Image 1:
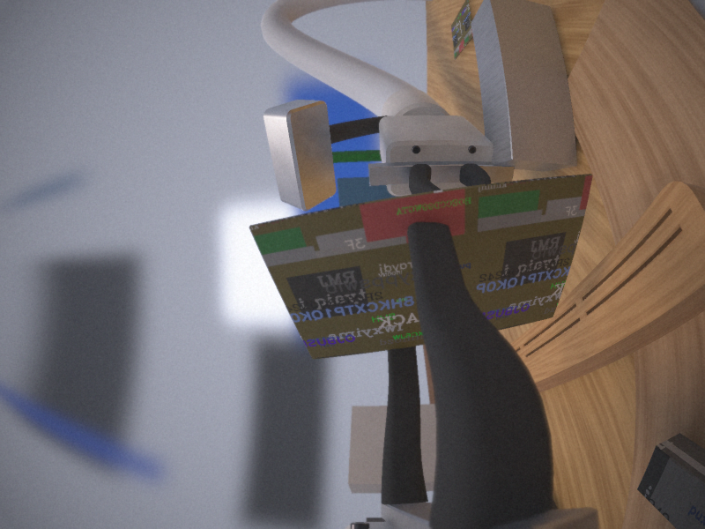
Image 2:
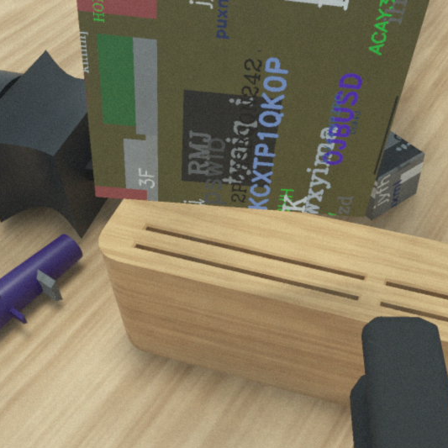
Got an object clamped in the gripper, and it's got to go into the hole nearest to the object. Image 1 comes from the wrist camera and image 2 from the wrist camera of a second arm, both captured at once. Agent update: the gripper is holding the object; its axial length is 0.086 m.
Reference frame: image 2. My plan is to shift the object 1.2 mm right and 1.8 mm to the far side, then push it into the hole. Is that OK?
No. Swing the object's back end 8° left and 3° to the near side, pivoting on its leading end. Turn it 19° clockwise, as seen from its back end. Then make that move, and push it straight in.
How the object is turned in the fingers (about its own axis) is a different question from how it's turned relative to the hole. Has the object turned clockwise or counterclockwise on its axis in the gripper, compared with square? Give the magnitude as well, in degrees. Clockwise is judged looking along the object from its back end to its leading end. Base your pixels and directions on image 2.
10° counterclockwise
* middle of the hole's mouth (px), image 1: (621, 262)
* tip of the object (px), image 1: (572, 257)
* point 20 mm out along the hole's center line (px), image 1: (577, 263)
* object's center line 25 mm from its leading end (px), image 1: (501, 271)
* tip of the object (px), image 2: (232, 206)
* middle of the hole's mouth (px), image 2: (242, 269)
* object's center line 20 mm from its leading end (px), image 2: (241, 119)
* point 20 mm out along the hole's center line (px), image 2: (238, 204)
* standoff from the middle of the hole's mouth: 21.3 mm
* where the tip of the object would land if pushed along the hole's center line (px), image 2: (237, 275)
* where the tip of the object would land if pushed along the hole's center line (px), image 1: (619, 256)
